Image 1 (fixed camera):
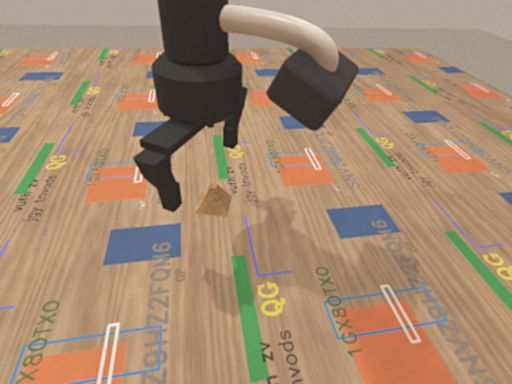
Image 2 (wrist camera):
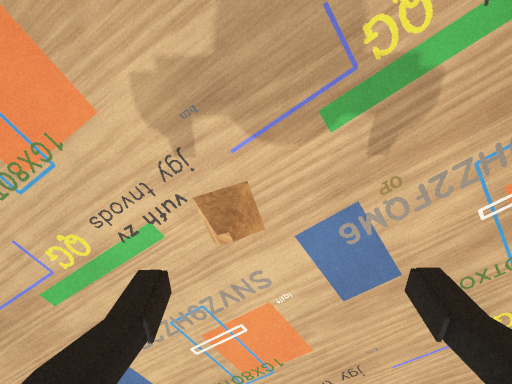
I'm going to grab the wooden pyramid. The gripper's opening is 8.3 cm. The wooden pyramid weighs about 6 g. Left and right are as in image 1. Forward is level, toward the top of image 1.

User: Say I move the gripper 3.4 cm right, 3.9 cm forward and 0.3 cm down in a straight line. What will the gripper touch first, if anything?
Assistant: Nothing
